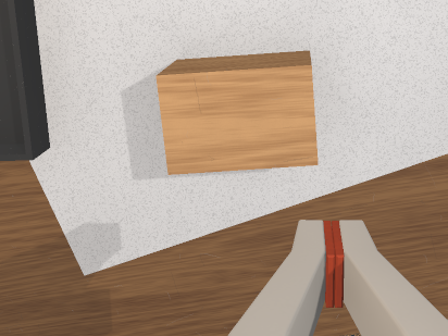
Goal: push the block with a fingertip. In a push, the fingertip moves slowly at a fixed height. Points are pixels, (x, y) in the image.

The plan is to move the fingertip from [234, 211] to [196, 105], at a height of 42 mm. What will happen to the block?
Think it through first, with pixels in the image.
In the image, it goes mostly up.
The center of mass is at [243, 109]. Projected to the push's height, it's at [240, 116].
The push's line passes left of the center of mass.
Pushing up, left of the center of mass, turns it clockwise.
Answer: It slides, and turns clockwise by about 40° (seen from above).
